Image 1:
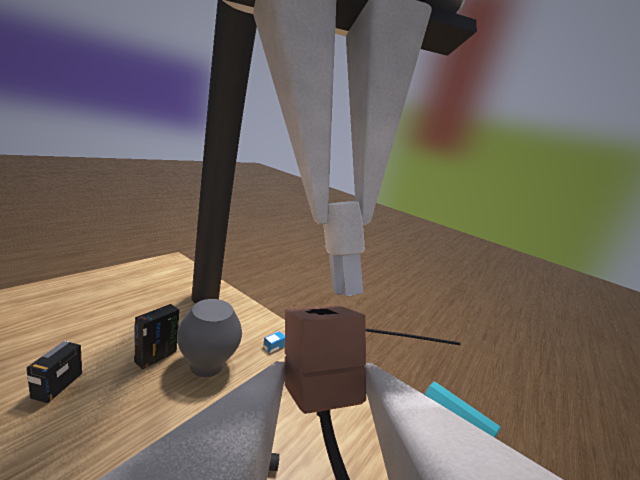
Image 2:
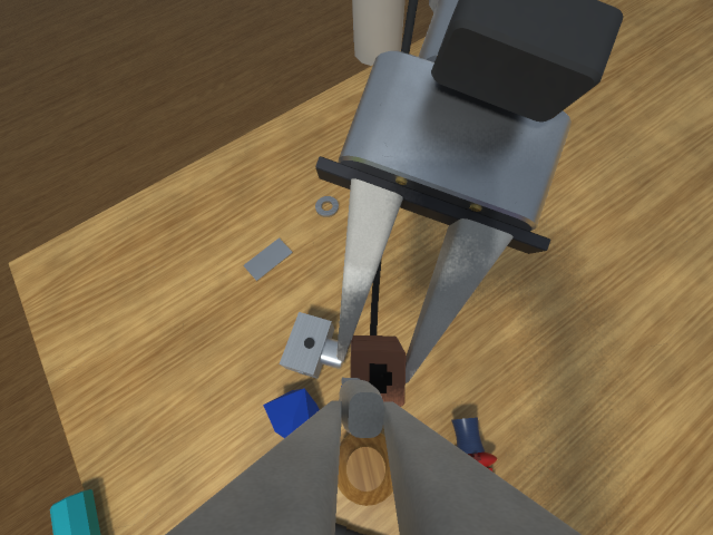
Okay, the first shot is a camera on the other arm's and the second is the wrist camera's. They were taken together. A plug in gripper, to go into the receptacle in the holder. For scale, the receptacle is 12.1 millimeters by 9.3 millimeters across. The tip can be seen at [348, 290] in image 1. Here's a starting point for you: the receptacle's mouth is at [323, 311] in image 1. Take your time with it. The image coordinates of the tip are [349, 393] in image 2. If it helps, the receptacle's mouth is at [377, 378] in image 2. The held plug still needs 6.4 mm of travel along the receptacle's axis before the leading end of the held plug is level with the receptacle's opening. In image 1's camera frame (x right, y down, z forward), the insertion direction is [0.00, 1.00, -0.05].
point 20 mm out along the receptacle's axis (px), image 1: [322, 253]
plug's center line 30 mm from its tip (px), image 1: [341, 210]
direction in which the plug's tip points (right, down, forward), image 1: [0.10, 0.98, 0.16]
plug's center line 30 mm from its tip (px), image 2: [364, 412]
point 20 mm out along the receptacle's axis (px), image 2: [381, 397]
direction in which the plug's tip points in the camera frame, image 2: [-0.18, 0.13, 0.97]
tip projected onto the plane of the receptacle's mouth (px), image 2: [349, 387]
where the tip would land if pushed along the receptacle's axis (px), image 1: [348, 308]
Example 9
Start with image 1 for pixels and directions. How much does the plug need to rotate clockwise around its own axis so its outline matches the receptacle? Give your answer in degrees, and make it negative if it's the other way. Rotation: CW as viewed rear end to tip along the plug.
-3.7
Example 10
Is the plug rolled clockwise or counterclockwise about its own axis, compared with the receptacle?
clockwise
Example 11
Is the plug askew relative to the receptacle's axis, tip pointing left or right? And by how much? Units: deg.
right, 5.1 degrees
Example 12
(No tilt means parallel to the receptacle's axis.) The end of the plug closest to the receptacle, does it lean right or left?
It leans right.
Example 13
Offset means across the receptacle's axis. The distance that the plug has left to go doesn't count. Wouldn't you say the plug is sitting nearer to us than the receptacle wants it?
No
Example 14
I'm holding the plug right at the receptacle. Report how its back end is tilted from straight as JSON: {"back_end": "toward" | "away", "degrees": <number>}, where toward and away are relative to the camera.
{"back_end": "toward", "degrees": 12.6}
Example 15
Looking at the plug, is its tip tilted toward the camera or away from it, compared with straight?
away
